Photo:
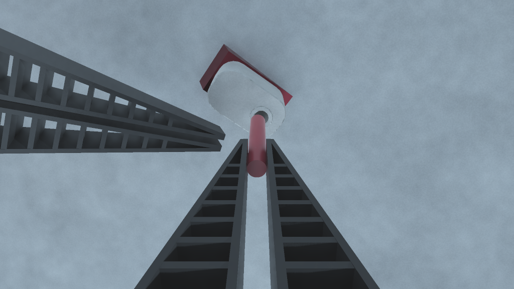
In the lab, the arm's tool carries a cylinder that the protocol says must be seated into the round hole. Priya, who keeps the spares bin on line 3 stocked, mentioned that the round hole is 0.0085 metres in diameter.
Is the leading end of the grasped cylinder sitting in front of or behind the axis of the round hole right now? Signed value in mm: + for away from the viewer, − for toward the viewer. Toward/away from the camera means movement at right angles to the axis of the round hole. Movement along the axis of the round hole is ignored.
-2

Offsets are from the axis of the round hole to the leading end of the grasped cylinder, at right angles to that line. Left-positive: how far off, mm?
2 mm

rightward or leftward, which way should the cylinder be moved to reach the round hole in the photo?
rightward

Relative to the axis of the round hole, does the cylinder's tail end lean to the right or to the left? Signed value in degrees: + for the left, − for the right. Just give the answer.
0

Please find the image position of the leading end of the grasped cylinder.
(257, 121)

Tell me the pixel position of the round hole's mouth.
(261, 118)

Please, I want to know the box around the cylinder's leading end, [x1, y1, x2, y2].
[250, 114, 265, 128]

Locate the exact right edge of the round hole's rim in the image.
(268, 117)

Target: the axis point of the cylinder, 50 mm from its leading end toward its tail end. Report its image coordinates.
(256, 163)

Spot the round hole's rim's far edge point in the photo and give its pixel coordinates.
(261, 124)

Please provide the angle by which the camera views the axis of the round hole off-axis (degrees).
19°

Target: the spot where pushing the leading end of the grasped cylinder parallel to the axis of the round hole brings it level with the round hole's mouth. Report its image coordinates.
(257, 114)

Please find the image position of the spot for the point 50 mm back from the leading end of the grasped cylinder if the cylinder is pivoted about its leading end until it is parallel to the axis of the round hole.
(257, 162)

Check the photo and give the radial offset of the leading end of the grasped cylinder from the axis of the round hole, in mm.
3 mm
